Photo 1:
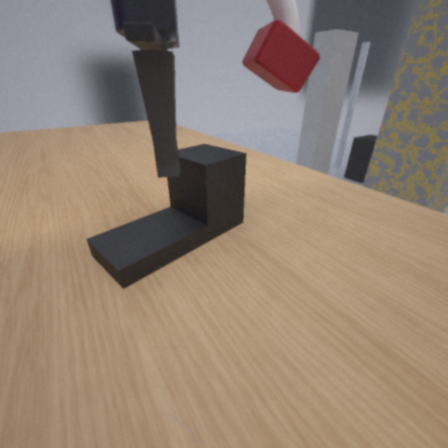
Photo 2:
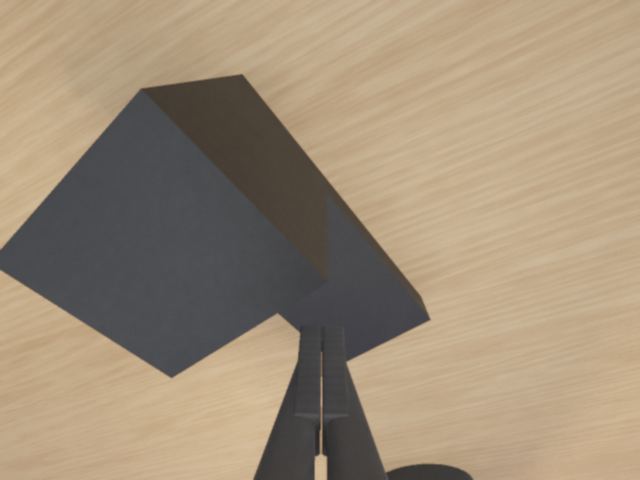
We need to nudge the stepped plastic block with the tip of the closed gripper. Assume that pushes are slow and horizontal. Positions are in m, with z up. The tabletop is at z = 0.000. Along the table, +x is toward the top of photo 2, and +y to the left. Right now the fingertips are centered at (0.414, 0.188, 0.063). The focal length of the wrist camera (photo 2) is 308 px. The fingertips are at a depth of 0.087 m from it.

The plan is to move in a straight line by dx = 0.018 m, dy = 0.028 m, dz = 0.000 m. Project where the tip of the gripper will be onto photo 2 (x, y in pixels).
(210, 293)

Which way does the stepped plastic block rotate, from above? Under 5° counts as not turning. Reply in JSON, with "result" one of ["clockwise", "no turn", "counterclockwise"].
{"result": "no turn"}
